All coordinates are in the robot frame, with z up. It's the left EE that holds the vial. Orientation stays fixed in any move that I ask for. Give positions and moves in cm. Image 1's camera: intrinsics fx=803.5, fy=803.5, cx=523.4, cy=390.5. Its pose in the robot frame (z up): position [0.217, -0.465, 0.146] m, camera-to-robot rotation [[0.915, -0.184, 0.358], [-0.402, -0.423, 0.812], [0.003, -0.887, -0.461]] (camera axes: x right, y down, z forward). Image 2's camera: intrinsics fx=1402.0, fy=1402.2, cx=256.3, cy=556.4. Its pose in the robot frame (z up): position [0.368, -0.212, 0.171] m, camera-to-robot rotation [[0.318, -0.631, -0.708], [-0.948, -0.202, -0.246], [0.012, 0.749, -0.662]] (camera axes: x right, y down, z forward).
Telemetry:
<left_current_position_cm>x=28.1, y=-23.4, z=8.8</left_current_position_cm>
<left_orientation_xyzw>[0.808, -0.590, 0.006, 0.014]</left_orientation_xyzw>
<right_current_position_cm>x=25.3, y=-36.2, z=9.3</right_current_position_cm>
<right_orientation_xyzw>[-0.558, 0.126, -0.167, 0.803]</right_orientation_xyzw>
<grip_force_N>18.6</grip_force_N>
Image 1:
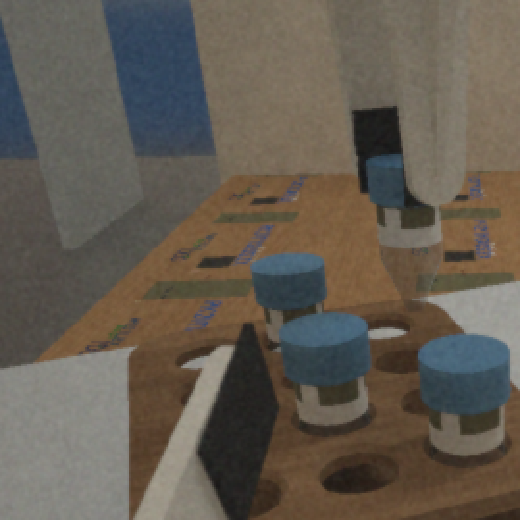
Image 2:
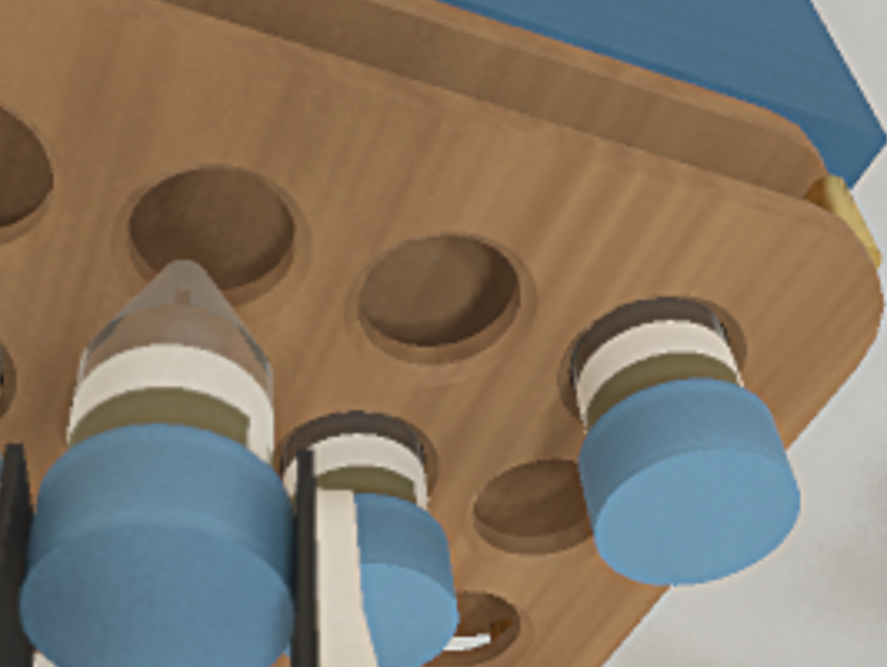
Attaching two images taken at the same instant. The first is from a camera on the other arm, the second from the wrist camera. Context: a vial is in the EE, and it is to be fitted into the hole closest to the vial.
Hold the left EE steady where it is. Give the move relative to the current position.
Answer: x=0.0, y=0.0, z=0.0
